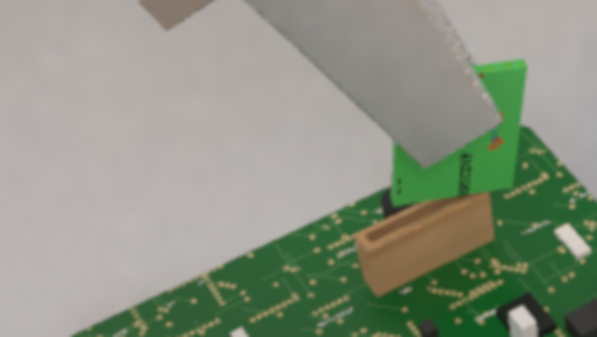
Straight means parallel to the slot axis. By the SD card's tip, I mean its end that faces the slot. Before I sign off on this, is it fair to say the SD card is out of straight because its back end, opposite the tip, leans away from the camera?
No

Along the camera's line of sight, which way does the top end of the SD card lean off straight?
Toward the camera

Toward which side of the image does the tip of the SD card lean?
Left

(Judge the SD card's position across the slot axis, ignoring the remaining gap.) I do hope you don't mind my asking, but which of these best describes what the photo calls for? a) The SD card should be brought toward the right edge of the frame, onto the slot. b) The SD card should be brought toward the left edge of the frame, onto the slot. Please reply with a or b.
b

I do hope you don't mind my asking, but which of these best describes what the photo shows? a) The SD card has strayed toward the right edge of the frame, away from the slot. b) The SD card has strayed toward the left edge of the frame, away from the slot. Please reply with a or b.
a

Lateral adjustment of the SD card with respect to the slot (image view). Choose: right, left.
Left

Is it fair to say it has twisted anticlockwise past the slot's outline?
No

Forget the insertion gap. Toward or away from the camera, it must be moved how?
Toward the camera

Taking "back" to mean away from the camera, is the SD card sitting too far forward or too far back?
too far back
